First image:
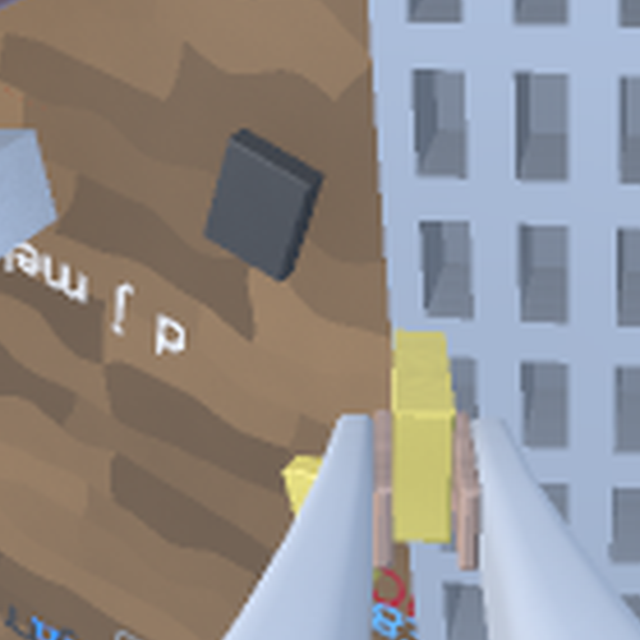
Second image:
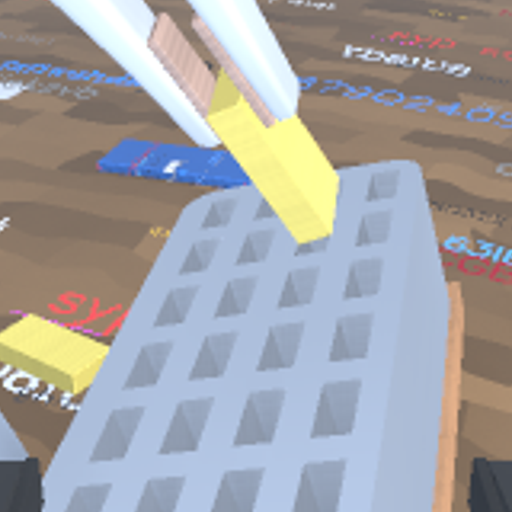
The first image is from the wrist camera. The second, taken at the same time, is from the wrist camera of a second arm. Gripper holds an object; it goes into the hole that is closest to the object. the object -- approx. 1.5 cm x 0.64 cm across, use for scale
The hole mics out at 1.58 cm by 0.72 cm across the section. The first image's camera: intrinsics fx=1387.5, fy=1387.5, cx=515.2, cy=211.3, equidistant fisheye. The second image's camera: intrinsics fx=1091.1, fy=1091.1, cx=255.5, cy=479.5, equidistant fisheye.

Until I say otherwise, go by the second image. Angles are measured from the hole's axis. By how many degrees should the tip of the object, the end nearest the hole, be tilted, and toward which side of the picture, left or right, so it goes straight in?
16° to the left
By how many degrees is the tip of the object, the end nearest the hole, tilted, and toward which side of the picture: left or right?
16° to the right
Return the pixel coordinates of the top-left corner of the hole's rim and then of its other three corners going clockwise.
(338, 316), (374, 312), (366, 357), (328, 362)
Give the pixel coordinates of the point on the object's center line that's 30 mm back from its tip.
(232, 88)
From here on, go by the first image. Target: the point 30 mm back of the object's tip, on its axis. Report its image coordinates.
(422, 475)
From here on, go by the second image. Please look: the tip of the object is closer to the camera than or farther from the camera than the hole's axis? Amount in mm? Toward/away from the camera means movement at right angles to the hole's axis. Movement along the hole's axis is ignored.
Farther, 2.9 mm
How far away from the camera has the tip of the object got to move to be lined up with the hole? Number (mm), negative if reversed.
-2.9
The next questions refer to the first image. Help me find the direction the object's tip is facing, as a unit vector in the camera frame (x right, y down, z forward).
[-0.09, -0.20, 0.98]
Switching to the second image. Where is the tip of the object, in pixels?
(320, 211)
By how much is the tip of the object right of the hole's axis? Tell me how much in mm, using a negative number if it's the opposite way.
0.5
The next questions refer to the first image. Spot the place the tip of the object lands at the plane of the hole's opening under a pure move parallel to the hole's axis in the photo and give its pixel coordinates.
(449, 288)
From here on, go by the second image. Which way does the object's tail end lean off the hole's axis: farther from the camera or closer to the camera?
Closer
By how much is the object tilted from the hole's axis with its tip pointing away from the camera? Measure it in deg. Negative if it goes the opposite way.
12
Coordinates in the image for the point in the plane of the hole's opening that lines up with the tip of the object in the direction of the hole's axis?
(352, 328)
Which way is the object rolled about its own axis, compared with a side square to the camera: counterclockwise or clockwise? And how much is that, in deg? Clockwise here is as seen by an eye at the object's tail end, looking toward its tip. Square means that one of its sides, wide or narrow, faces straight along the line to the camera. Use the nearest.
Clockwise, 28°
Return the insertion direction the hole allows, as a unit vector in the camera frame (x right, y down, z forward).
[0.27, 0.76, 0.59]
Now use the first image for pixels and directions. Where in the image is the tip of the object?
(417, 386)
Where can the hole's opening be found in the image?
(447, 270)
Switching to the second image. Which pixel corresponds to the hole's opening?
(352, 336)
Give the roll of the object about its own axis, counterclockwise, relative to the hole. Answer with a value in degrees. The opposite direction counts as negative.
-4
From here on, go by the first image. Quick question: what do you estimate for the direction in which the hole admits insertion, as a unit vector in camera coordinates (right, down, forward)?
[0.13, -0.45, 0.88]
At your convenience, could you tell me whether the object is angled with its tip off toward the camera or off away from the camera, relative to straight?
Away
